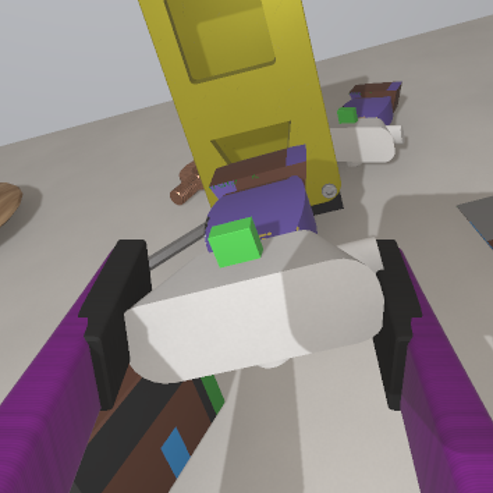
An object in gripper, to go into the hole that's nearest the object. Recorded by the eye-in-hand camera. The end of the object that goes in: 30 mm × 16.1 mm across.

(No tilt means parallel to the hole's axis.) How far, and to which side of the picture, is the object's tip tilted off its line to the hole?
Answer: 5° to the right

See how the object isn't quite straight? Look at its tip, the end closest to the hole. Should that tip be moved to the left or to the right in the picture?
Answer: Left

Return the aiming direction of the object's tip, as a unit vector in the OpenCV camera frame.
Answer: [0.03, -0.35, 0.94]

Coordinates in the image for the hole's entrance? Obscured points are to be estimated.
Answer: (256, 150)

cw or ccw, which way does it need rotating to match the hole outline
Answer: cw

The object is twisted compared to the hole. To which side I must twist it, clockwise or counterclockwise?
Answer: Clockwise

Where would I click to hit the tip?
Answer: (269, 168)

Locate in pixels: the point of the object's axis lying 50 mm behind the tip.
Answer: (258, 250)

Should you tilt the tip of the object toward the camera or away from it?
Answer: toward

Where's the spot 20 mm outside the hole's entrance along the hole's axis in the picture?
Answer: (256, 174)

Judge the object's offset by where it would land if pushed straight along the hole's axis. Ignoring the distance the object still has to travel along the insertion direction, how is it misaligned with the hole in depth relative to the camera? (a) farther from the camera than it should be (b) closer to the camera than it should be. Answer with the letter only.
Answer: b

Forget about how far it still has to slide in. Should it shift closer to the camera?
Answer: No

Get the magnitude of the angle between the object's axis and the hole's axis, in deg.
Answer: 6°
